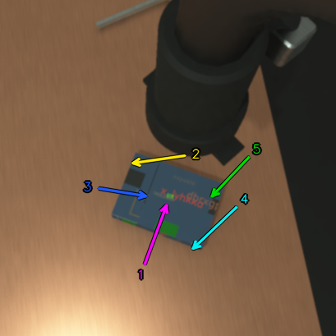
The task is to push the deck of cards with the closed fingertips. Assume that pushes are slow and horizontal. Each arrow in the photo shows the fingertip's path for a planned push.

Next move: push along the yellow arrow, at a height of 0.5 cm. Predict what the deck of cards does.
It slides, and turns counterclockwise by about 15° (seen from above).
